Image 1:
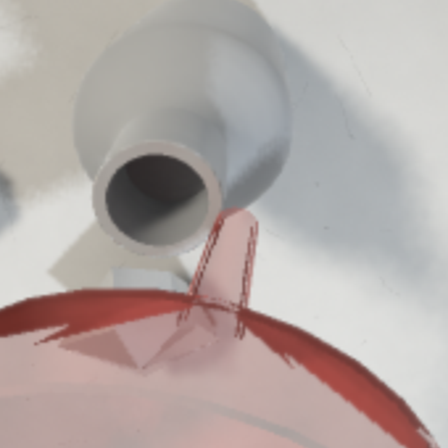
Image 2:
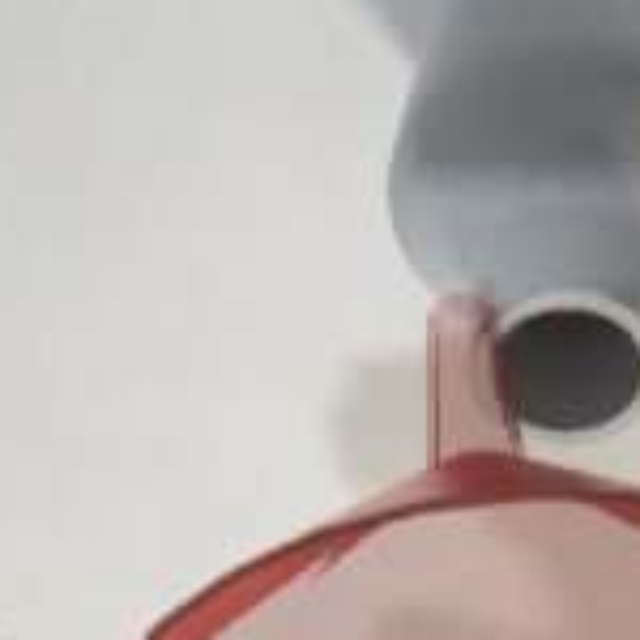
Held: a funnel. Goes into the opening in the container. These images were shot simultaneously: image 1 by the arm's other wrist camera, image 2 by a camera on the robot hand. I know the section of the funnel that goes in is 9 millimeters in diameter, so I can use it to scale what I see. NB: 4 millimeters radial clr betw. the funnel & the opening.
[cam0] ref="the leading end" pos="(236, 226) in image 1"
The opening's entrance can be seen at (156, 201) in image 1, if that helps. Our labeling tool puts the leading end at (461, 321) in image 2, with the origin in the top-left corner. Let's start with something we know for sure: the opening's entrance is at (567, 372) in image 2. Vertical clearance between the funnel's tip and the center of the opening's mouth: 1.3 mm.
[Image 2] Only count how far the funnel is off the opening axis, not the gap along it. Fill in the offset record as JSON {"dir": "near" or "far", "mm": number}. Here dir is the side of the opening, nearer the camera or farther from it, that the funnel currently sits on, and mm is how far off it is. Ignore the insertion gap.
{"dir": "near", "mm": 7.4}
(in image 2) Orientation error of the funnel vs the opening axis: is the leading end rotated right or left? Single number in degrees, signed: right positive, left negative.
-6
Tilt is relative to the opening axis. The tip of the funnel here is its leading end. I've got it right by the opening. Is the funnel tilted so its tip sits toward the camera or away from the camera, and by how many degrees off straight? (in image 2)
Tip away from the camera, 2°
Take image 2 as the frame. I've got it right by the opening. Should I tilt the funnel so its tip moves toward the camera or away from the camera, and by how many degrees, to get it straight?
Tip toward the camera, 2°
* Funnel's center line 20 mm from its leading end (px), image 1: (219, 291)
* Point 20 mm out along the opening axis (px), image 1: (139, 256)
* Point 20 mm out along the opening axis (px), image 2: (571, 492)
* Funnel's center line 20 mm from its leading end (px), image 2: (472, 433)
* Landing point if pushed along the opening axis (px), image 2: (462, 314)
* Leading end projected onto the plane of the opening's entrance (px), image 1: (236, 223)
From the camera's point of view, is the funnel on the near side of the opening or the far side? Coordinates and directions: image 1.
The far side.
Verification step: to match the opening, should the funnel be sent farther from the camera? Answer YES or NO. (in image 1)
NO
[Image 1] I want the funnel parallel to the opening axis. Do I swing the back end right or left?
Right
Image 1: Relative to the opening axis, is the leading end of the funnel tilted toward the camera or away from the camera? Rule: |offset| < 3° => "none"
Toward
